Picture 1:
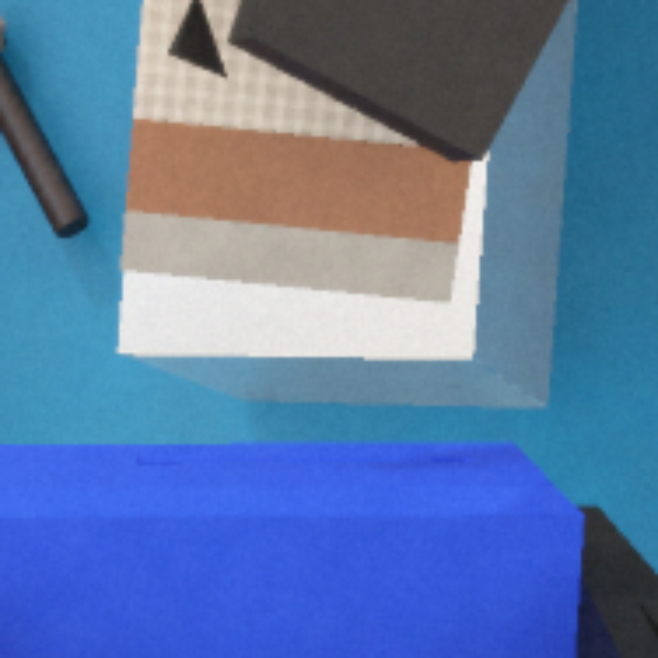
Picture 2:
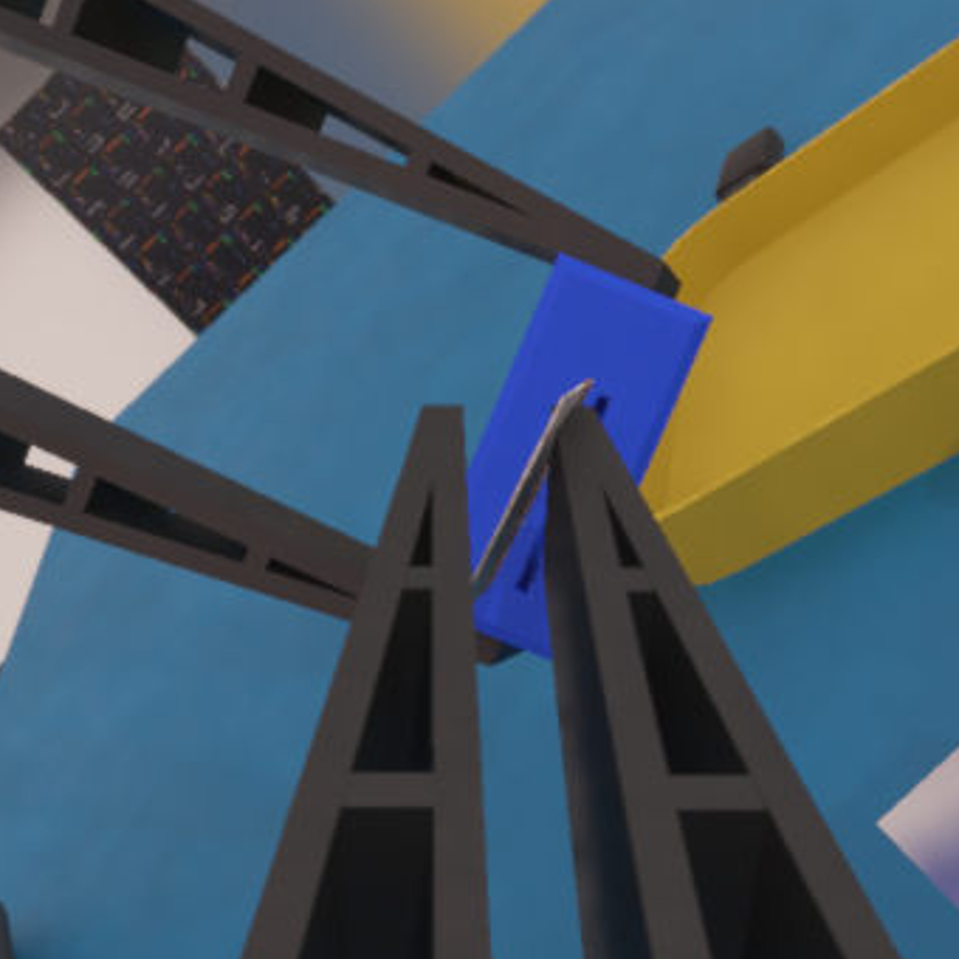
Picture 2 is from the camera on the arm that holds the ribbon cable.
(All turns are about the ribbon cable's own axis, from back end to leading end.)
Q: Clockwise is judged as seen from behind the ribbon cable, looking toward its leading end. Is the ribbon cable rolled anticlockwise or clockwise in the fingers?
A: clockwise
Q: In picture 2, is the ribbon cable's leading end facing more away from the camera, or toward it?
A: away
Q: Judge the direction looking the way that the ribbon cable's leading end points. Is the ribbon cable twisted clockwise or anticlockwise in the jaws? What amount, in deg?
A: clockwise, 25°
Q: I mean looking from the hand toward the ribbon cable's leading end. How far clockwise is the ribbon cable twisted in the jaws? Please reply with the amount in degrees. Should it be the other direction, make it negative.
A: 25
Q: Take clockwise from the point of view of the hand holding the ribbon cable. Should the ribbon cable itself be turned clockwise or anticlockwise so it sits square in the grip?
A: anticlockwise
